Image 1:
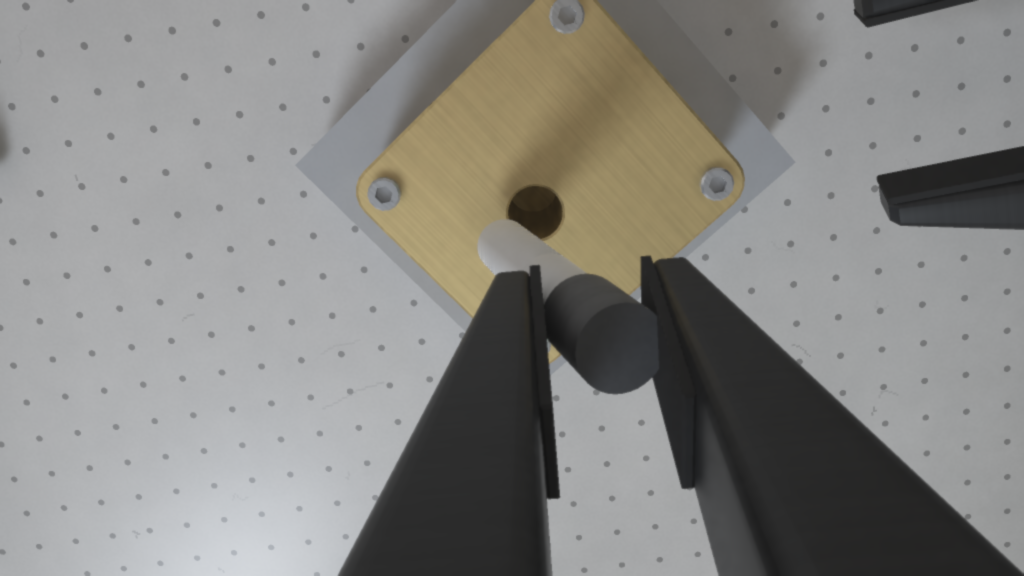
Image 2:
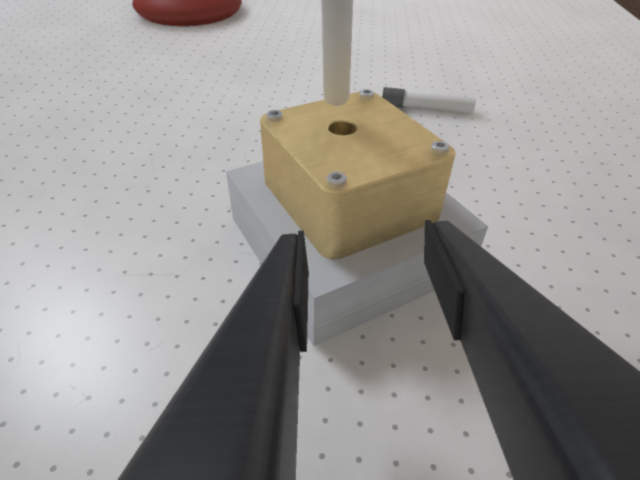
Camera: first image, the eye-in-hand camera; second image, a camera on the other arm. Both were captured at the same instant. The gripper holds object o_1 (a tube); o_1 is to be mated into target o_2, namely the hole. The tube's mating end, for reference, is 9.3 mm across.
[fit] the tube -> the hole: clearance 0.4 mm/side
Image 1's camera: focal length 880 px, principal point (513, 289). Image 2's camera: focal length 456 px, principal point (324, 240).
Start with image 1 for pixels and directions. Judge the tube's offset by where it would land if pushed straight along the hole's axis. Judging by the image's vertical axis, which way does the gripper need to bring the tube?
Up
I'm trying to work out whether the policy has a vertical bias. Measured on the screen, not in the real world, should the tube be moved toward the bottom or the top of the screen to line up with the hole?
Top
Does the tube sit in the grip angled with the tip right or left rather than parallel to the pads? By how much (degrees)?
Left, 15 degrees
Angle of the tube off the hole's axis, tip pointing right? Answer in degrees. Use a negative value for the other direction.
-15
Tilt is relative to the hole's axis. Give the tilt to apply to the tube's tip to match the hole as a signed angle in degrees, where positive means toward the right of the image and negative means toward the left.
+15°
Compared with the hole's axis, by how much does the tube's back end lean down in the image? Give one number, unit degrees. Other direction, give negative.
-1
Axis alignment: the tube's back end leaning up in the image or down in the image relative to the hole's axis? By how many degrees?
Up, 1 degree
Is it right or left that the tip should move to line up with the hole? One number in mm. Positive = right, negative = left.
6.0
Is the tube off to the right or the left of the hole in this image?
The left
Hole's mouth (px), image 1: (535, 213)
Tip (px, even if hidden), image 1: (502, 244)
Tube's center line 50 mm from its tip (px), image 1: (600, 330)
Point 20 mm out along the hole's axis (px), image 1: (538, 239)
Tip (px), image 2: (336, 97)
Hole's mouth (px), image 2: (342, 127)
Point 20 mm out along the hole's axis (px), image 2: (345, 72)
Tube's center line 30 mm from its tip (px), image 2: (337, 17)
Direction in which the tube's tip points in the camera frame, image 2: [0.02, 0.54, 0.84]
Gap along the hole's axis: 7.9 mm
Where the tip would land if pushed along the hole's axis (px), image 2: (335, 118)
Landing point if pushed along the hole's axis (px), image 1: (502, 233)
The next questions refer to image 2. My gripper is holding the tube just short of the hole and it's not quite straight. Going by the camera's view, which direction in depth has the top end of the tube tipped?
Toward the camera
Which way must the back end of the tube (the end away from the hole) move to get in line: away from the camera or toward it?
Away from the camera
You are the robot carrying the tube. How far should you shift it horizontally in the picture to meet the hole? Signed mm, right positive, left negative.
+2.5 mm
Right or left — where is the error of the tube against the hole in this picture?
Left
